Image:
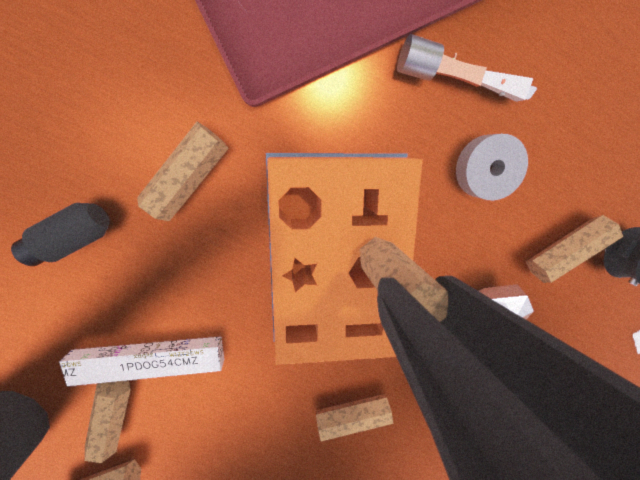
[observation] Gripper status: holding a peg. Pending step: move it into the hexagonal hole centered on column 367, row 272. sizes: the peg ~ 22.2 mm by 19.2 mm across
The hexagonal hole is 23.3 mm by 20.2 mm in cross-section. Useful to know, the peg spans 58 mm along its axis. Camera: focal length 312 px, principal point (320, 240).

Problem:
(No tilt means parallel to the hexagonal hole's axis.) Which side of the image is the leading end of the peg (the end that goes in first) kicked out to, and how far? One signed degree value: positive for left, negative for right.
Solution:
2.1°
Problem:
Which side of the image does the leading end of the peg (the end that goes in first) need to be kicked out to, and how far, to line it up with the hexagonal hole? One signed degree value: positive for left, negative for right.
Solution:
-2.1°
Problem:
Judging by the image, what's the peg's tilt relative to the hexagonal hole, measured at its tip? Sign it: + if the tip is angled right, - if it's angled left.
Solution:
-2.1°
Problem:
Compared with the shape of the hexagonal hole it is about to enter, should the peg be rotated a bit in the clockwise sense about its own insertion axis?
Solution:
No
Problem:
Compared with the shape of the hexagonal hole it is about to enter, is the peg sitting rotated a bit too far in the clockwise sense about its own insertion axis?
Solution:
Yes
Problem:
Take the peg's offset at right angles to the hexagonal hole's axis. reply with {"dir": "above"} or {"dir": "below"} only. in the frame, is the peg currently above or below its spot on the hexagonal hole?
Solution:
{"dir": "above"}
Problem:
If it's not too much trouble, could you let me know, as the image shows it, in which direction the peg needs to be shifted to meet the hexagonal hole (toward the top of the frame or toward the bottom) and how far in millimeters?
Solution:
Toward the bottom of the frame, 13.9 mm
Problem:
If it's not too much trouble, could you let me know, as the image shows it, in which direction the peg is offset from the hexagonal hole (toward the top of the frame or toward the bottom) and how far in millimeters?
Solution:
Toward the top of the frame, 13.9 mm
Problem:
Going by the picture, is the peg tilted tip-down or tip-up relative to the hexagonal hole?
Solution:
tip-up
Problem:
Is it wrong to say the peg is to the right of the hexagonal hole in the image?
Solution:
No
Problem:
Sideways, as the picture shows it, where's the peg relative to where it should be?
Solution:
Too far right
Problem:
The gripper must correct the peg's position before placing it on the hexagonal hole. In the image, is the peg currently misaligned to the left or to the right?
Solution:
To the right
